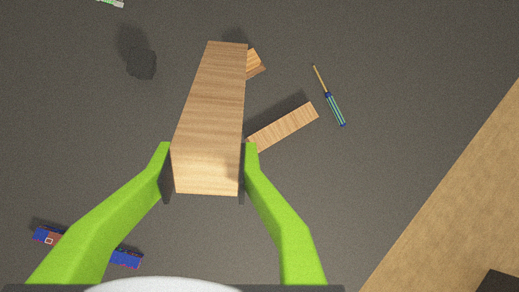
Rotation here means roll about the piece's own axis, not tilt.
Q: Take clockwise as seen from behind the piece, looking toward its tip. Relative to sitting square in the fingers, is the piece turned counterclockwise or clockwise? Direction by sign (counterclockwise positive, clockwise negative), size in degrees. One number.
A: -4.7
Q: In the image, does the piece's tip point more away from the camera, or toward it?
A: Away
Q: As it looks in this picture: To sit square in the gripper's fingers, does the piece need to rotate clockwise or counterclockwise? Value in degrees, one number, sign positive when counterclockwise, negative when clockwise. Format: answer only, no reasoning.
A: 4.7
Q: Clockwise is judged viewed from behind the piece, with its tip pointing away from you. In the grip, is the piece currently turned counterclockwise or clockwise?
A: Clockwise
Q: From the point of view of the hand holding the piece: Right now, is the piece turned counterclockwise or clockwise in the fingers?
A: Clockwise
